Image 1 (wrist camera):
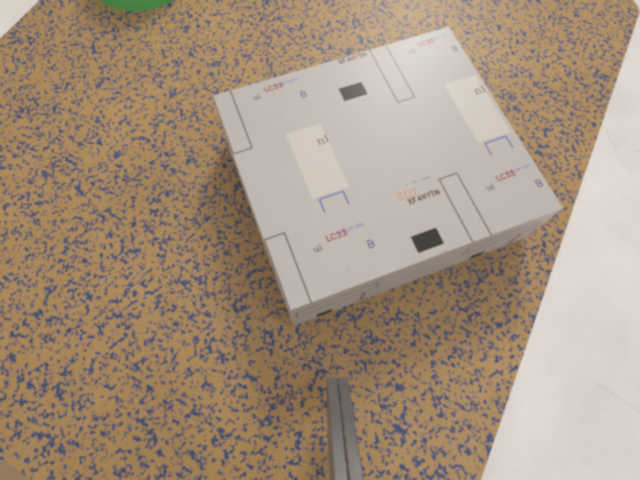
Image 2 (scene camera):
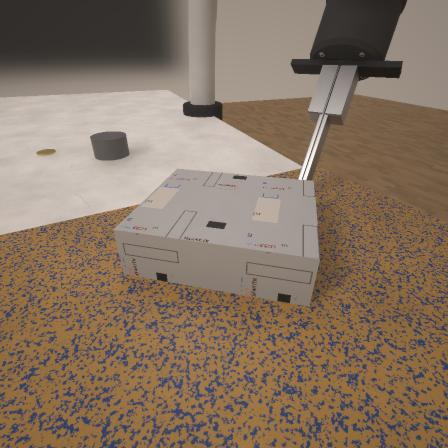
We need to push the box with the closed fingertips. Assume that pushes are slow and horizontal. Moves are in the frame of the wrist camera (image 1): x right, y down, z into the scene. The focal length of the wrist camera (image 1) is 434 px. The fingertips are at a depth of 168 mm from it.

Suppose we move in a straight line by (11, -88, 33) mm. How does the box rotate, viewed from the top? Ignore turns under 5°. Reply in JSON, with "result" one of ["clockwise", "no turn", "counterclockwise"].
{"result": "clockwise"}
